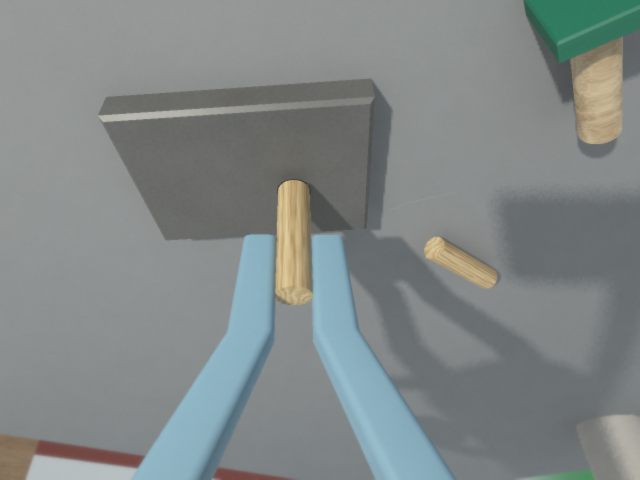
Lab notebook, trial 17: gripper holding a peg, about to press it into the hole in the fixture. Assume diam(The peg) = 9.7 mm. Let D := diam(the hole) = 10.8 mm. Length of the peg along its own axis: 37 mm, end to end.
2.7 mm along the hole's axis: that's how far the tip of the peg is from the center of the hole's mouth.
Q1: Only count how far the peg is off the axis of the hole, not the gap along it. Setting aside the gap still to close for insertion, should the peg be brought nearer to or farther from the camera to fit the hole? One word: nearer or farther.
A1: farther

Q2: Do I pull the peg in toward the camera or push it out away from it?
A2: Push it out away from the camera, 2.8 mm.

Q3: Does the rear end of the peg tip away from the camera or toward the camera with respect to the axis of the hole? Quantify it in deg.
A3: 0 degrees

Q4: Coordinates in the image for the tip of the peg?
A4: (293, 191)

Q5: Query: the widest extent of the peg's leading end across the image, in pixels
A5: 31 px

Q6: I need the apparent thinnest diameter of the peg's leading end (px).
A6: 22 px

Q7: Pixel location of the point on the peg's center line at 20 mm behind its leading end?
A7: (293, 243)

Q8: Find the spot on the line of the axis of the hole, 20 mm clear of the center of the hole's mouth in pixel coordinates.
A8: (293, 241)

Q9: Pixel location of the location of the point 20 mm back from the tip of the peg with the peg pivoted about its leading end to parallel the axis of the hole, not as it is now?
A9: (293, 243)

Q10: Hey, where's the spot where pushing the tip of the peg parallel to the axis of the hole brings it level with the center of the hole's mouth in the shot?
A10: (293, 184)
